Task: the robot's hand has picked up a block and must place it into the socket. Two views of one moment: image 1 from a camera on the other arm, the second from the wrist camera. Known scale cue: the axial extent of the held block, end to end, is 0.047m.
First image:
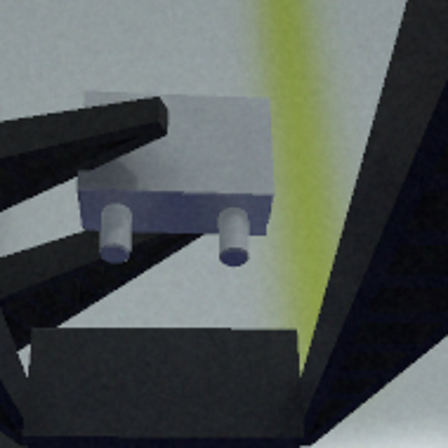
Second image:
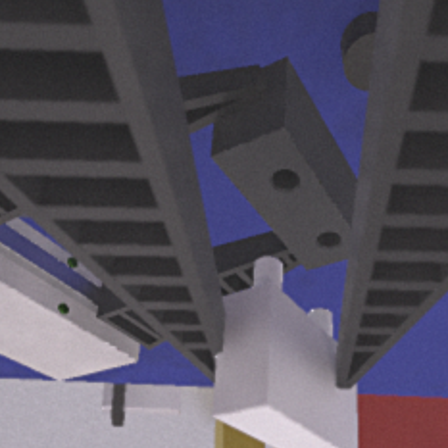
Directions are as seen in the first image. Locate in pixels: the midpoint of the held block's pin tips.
[174, 257]
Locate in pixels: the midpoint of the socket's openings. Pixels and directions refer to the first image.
[176, 360]
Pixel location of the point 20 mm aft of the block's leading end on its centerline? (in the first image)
[175, 194]
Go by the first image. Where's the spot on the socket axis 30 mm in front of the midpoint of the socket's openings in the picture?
[177, 258]
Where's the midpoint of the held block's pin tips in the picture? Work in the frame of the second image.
[296, 290]
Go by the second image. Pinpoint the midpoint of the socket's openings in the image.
[309, 213]
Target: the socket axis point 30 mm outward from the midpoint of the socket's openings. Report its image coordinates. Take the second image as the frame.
[307, 295]
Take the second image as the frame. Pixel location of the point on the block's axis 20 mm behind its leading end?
[295, 350]
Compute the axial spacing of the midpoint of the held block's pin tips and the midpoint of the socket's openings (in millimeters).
27.6
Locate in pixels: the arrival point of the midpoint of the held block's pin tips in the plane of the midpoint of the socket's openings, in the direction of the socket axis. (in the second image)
[298, 215]
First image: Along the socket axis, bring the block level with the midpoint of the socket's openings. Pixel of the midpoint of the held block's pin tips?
[173, 352]
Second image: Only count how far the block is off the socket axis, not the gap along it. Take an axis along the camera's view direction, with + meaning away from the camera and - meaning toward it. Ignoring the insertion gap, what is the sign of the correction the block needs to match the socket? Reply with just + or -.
-
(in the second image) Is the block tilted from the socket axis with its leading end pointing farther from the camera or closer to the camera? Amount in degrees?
0°
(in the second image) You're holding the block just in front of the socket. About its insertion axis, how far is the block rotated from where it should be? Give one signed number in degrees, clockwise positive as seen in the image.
-2°
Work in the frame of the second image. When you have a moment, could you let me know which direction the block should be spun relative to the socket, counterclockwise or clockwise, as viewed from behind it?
Clockwise
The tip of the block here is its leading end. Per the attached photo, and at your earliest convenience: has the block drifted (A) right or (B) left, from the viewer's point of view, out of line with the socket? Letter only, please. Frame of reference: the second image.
B
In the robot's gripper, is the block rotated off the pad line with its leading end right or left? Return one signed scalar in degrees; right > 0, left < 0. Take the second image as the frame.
0
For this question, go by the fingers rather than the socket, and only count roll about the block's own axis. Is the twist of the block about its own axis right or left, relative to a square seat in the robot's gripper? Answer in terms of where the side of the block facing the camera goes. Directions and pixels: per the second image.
Left
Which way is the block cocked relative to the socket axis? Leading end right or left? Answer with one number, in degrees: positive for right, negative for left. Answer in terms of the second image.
0
